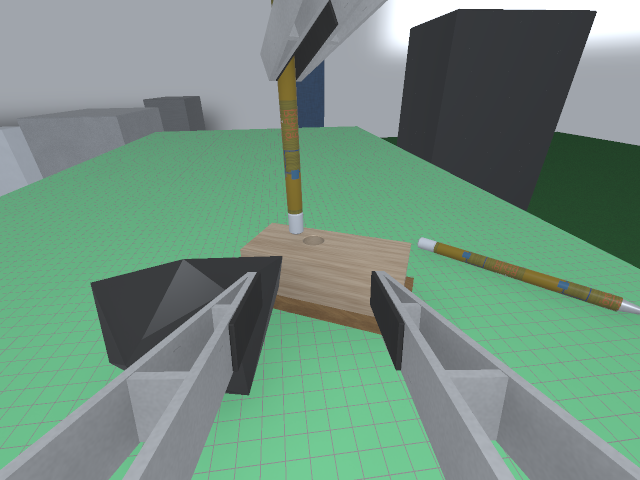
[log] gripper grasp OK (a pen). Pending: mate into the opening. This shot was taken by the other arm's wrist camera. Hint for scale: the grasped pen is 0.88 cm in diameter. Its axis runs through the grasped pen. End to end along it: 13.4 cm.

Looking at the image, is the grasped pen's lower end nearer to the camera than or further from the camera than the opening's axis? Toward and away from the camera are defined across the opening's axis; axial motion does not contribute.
Further
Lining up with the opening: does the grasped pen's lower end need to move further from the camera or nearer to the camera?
Nearer
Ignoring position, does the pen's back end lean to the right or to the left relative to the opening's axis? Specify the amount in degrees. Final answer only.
1 degree left
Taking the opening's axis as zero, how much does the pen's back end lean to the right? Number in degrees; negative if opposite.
-1
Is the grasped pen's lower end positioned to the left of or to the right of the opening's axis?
Left
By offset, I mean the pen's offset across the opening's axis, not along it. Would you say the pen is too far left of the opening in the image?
Yes
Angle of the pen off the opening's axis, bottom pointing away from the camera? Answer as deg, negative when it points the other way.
1
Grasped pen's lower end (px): [296, 231]
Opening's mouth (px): [313, 240]
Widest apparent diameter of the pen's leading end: 11 px
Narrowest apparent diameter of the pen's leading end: 5 px
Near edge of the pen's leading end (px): [296, 234]
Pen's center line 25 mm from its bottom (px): [294, 192]
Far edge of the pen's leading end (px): [296, 229]
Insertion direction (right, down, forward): [0.01, 0.87, 0.48]
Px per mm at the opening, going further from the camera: 0.8
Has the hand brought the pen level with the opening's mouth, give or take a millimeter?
No
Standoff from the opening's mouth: 4 mm
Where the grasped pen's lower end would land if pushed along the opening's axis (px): [296, 237]
